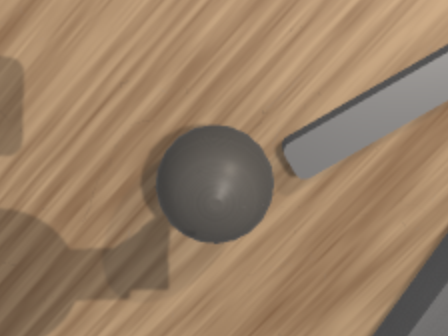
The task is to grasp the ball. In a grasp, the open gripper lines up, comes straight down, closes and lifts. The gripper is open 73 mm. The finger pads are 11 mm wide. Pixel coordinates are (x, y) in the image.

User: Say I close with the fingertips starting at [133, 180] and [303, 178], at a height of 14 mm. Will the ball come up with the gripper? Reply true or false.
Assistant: true
